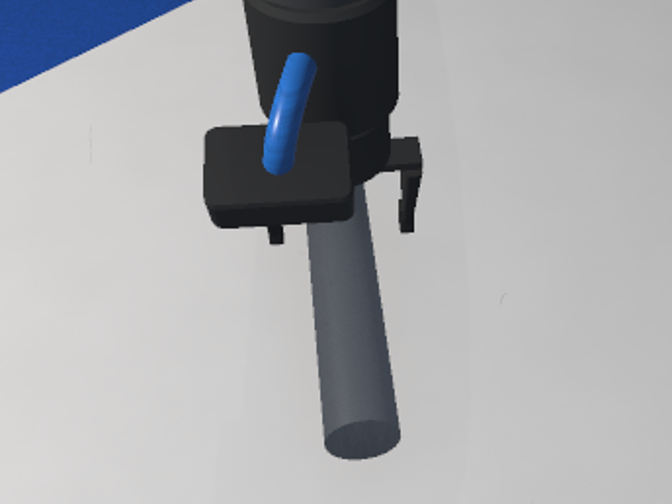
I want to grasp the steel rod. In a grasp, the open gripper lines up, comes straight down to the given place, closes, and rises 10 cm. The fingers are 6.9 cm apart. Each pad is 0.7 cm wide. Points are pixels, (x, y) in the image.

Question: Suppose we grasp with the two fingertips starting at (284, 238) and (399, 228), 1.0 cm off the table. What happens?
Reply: It swings in the fingers, since they grip too far from its center of mass.
